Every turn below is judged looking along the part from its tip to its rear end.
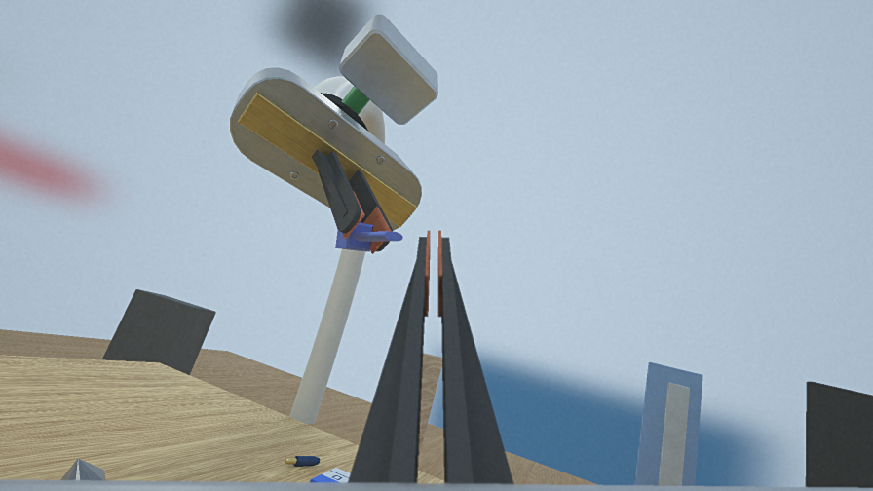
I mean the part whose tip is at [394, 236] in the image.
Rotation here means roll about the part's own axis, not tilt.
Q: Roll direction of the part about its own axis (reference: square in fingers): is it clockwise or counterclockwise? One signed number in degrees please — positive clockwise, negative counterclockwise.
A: -20
